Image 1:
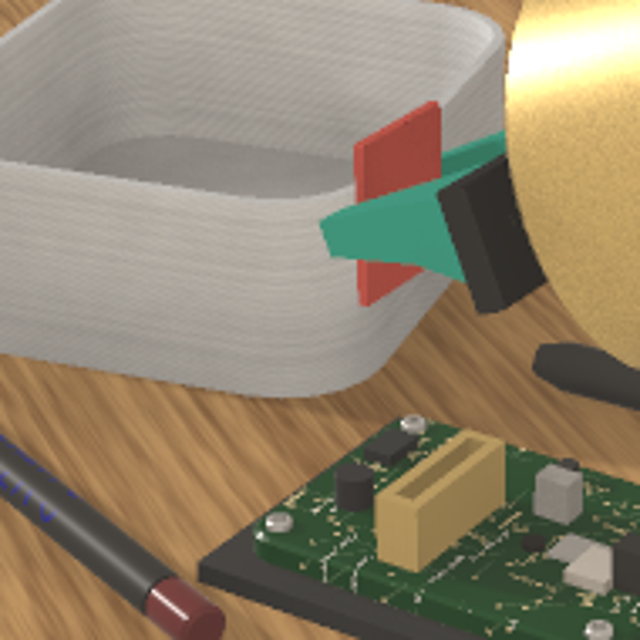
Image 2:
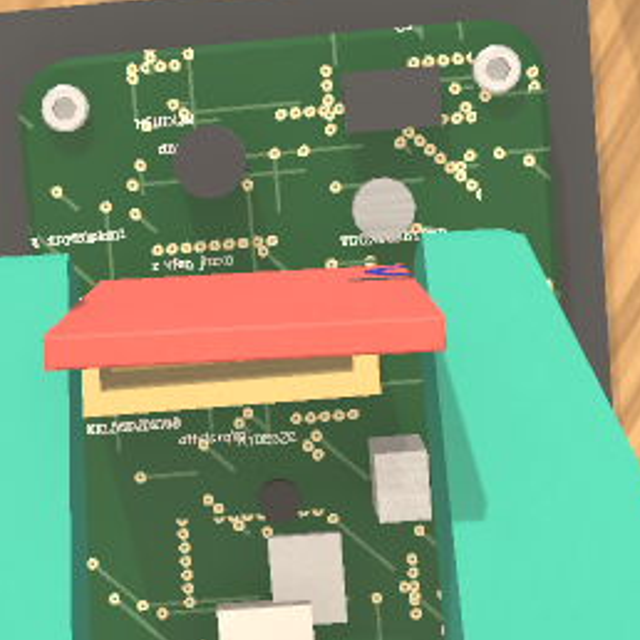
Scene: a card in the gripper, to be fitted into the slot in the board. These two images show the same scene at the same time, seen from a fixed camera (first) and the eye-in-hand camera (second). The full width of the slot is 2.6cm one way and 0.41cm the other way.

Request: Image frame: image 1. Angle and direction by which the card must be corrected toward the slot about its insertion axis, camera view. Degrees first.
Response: 2° counterclockwise

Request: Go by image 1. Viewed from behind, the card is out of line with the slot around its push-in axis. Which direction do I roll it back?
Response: Counterclockwise

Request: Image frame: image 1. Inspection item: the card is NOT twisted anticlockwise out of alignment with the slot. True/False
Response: True

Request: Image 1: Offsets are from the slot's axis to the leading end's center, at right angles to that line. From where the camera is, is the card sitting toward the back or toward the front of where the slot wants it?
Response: back

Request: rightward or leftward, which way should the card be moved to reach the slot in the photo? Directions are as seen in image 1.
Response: rightward
